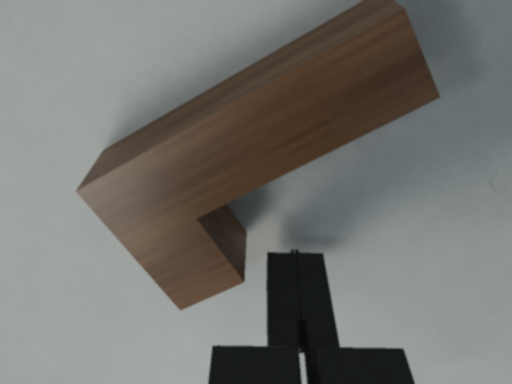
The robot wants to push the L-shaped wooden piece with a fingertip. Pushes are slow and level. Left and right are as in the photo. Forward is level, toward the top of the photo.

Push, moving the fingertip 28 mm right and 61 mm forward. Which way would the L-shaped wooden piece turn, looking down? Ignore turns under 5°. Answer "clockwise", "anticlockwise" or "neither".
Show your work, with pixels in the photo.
The push goes from (293, 264) to (441, 33).
In the photo, it goes mostly up.
The center of mass is at (235, 154). Projected to the push's height, it's at (235, 148).
The push's line passes right of the center of mass.
Pushing up, right of the center of mass, turns it counterclockwise.
Answer: anticlockwise
